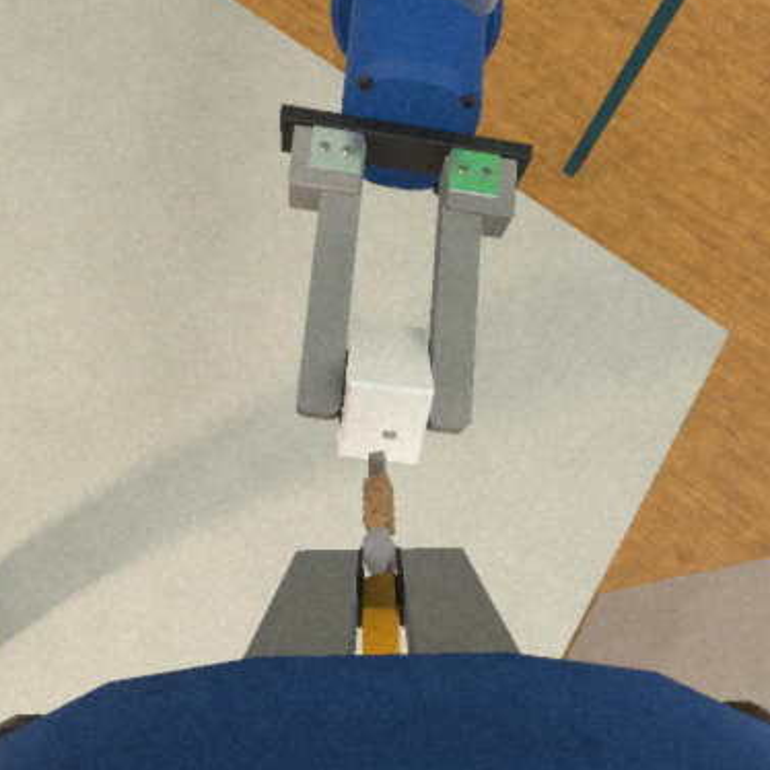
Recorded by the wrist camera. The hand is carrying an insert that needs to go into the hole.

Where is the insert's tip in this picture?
(377, 454)
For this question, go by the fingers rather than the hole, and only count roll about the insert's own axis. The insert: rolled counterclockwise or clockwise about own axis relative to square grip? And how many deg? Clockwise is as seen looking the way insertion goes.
Unclear from this view: somewhere between 3° clockwise and 40° counterclockwise. A closer look or another angle would help.
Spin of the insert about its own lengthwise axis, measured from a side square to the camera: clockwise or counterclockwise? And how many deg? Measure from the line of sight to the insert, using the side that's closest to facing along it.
Can't tell exactly from this view: somewhere between 7° counterclockwise and 50° counterclockwise. A closer look or another angle would help.
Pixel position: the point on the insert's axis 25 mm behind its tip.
(378, 516)
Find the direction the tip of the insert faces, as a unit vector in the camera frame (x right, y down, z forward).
[-0.01, -0.63, 0.77]
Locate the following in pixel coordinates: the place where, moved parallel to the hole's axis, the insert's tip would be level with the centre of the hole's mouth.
(376, 412)
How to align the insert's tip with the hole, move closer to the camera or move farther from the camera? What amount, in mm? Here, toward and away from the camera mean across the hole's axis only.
8.7 mm farther
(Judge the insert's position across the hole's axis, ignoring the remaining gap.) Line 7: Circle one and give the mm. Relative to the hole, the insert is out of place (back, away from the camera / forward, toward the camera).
Forward, toward the camera, 8.7 mm
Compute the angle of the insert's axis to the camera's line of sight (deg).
37
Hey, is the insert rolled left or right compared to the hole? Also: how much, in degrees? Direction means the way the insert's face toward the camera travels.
Hard to tell from this view: somewhere between 41° left and 2° right. A closer look or another angle would help.
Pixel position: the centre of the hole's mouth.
(389, 435)
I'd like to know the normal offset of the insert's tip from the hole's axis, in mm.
9.5
